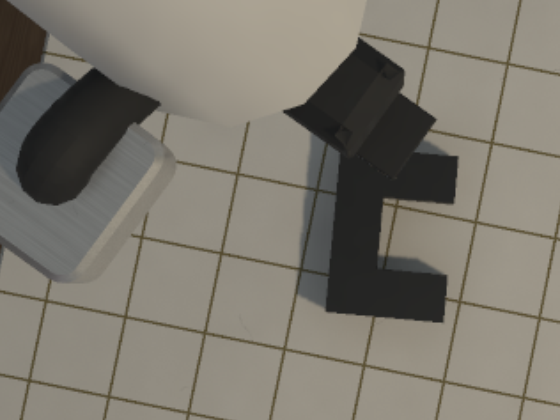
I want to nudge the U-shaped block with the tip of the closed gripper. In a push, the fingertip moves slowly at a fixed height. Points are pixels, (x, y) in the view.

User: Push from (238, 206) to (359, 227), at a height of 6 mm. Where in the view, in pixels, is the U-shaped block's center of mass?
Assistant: (383, 233)

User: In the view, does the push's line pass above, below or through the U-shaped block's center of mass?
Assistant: Through it

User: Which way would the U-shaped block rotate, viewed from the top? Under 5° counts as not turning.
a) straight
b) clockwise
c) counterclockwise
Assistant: a
